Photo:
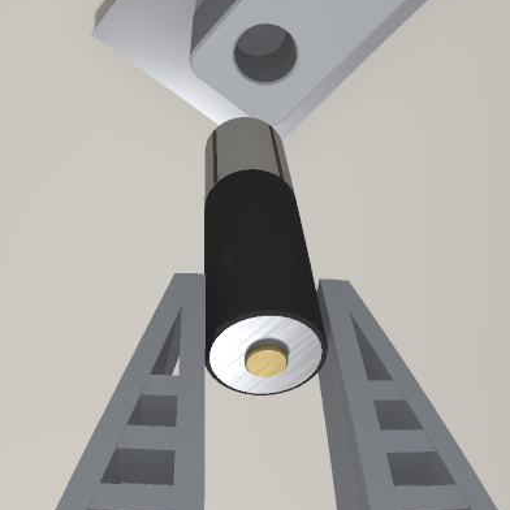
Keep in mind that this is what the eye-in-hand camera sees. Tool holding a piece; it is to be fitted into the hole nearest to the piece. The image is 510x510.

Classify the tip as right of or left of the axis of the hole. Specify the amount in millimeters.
left, 11.3 mm

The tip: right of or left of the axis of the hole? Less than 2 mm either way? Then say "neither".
left
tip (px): [244, 152]
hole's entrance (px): [266, 54]
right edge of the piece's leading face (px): [282, 145]
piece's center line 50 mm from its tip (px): [259, 290]
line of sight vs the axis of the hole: 18.2°
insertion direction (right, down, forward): [0.01, -0.67, 0.74]
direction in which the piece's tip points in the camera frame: [0.01, -0.67, 0.74]
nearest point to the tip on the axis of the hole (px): [292, 143]
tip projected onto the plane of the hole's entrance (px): [232, 60]
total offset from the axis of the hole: 11.3 mm
